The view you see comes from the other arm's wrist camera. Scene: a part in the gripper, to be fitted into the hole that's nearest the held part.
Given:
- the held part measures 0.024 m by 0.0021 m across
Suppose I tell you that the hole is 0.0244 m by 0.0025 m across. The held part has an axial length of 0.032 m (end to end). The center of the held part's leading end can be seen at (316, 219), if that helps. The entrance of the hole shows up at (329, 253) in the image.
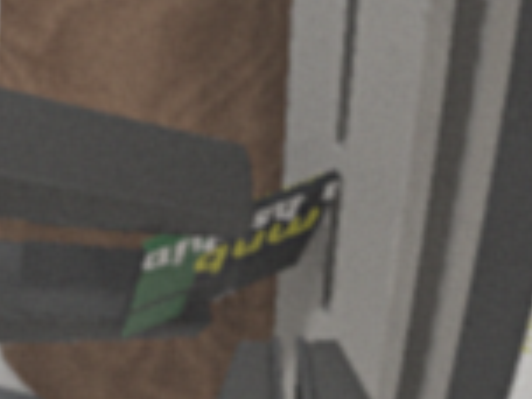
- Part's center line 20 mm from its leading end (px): (205, 264)
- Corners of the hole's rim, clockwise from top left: (330, 184), (341, 192), (328, 317), (319, 308)
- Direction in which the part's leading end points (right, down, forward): [0.84, -0.26, 0.48]
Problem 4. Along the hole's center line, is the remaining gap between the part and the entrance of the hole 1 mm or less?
Yes
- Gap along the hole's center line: 0.1 mm
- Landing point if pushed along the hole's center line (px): (317, 219)
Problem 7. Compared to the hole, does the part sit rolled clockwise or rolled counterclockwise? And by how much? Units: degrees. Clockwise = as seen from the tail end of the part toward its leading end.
23 deg clockwise
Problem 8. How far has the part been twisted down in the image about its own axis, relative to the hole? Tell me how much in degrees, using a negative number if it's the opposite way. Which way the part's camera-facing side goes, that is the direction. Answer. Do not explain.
23
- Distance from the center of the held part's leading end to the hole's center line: 5.7 mm
